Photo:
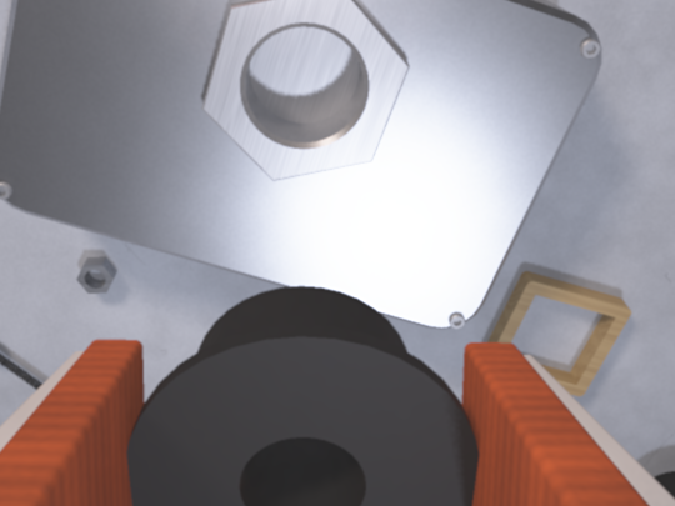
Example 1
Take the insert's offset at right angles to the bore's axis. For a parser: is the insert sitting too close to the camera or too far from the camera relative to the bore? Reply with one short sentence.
It is too far from the camera.

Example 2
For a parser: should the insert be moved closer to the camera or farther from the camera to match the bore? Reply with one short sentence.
It should be moved closer to the camera.

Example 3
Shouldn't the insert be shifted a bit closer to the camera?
Yes
